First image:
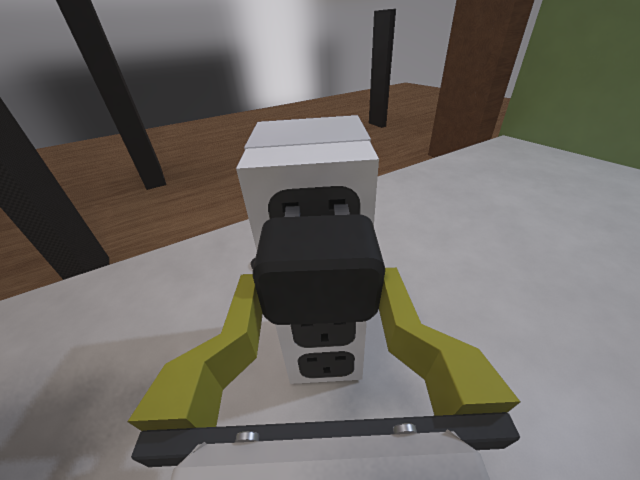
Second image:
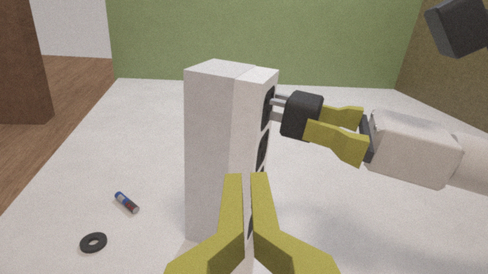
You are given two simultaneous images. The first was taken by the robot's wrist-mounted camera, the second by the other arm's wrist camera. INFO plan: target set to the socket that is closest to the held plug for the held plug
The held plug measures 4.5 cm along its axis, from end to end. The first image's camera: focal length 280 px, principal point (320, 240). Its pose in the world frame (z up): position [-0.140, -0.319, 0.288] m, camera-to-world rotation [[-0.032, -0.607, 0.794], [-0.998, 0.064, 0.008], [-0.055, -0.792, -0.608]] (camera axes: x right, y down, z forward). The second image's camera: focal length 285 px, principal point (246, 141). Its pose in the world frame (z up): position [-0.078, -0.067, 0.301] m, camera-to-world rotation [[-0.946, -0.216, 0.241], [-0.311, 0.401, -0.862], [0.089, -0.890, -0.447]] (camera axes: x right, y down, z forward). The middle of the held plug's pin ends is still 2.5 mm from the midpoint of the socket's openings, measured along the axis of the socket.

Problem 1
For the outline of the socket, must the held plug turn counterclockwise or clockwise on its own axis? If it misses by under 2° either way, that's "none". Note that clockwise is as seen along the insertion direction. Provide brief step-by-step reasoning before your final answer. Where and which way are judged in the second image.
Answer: Across its tip, its midline runs from (268, 119) to (273, 96)
Matched to the socket, that would run from (268, 118) to (273, 96)
So it's rolled about 1° clockwise
Answer: none
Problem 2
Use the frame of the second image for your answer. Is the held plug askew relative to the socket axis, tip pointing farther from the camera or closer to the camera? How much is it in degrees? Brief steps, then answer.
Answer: If it were straight, the held plug would be seen about 79° from end-on
It's seen about 80° from end-on
Its back end leans 80 - 79 = 1° farther from the camera, so its tip points closer to the camera
Answer: 1° closer
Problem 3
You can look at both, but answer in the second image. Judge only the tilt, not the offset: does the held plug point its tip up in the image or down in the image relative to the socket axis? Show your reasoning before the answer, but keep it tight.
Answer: Tip at (271, 107)
30 mm back along its center line: (302, 115)
If it were straight, that would be at (302, 113)
The difference has a component of 1.5 px down in the image
At about 1.1 px/mm, that's 1.5 / 1.1 = 1.4 mm
Its back end leans asin(1.4 / 30) = 3° that way, so its tip points up in the image
Answer: Up
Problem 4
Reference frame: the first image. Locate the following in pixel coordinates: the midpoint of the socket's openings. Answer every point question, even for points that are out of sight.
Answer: (315, 223)
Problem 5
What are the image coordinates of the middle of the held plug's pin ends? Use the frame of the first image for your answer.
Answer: (317, 224)
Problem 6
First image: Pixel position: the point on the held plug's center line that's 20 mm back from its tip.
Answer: (318, 252)
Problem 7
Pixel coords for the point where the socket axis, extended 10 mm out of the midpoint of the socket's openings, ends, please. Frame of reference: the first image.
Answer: (315, 235)
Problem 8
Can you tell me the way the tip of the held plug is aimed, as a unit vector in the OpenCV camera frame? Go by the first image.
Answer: [-0.03, -0.64, 0.77]
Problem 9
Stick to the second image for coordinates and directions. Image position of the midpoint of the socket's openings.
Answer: (268, 108)
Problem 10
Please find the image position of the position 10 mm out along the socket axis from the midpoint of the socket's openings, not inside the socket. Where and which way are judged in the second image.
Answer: (278, 110)
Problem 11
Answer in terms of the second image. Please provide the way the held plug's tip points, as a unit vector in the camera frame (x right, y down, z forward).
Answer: [-0.94, -0.26, 0.23]
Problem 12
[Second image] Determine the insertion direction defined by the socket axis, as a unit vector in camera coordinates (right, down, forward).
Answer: [-0.95, -0.22, 0.24]
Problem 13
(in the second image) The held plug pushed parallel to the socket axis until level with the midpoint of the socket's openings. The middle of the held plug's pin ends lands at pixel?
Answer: (268, 107)
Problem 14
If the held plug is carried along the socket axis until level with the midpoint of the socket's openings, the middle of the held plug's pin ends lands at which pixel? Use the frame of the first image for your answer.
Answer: (317, 221)
